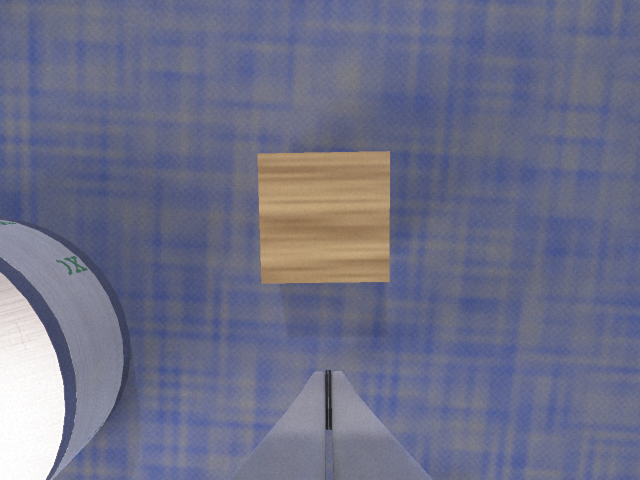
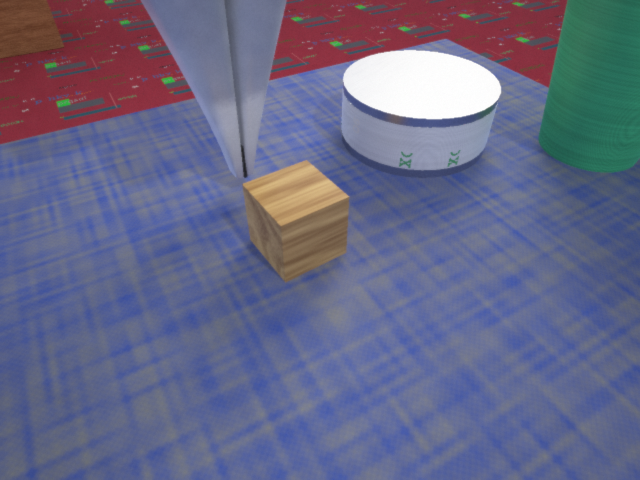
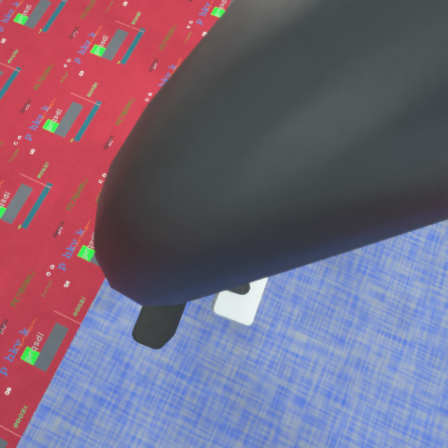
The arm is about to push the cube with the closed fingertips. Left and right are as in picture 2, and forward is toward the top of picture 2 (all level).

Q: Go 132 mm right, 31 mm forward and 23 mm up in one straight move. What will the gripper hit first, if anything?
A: The can
